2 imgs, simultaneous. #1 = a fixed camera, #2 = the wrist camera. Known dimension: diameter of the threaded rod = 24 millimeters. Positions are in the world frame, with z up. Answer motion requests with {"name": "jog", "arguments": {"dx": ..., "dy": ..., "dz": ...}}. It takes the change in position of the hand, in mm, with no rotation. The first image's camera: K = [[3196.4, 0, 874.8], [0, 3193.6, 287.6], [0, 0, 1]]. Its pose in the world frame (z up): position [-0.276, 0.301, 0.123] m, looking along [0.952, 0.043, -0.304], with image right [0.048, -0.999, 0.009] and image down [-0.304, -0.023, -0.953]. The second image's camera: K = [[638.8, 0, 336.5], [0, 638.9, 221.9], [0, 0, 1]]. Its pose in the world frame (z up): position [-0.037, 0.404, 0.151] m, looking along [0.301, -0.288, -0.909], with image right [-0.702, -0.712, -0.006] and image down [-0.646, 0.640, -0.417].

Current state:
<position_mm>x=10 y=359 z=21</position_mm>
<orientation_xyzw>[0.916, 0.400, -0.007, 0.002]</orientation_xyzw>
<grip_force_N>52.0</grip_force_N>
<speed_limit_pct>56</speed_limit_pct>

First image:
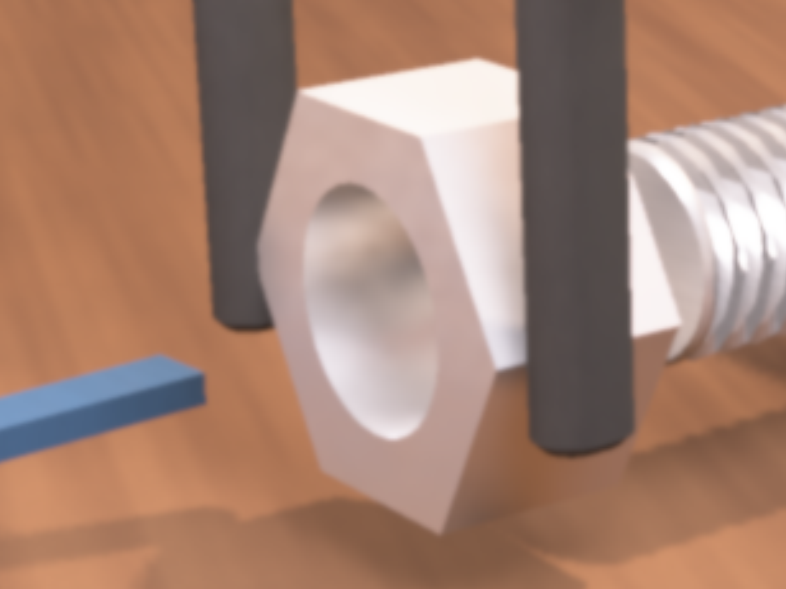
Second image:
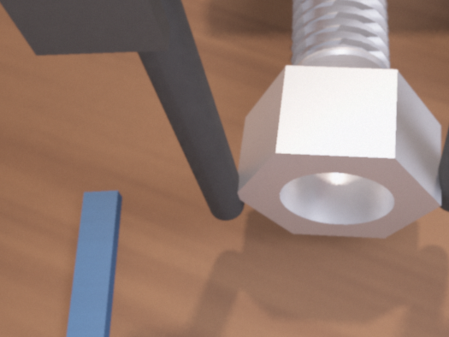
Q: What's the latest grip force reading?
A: 52.0 N
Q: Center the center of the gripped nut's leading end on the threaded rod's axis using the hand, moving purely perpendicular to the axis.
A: {"name": "jog", "arguments": {"dx": 0, "dy": 0, "dz": -1}}
